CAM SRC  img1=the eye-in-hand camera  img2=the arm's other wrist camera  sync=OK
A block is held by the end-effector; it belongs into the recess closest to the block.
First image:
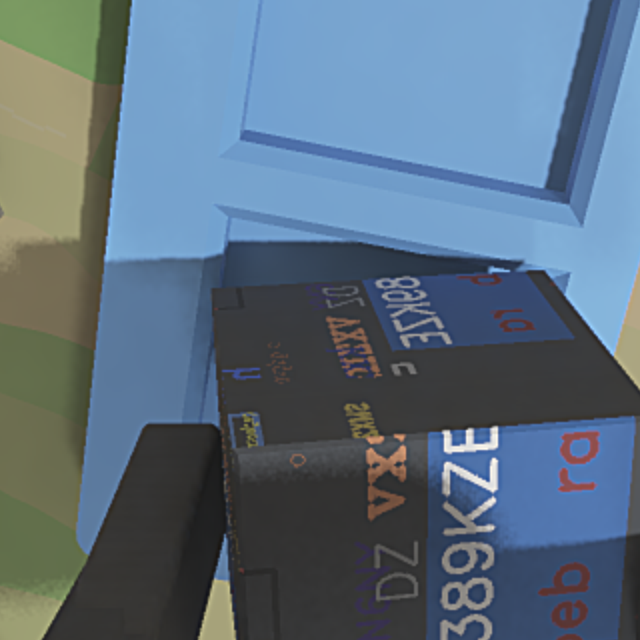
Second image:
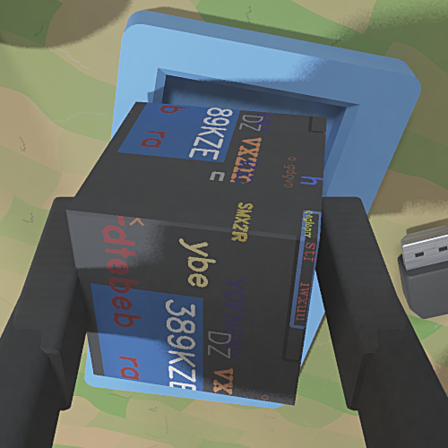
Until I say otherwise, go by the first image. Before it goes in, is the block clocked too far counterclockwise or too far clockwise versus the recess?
counterclockwise
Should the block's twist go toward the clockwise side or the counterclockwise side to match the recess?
clockwise
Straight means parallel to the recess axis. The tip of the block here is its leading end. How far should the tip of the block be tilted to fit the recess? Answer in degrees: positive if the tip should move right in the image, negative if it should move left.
+11°
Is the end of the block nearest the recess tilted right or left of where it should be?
left
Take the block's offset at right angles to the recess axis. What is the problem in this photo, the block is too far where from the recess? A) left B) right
B
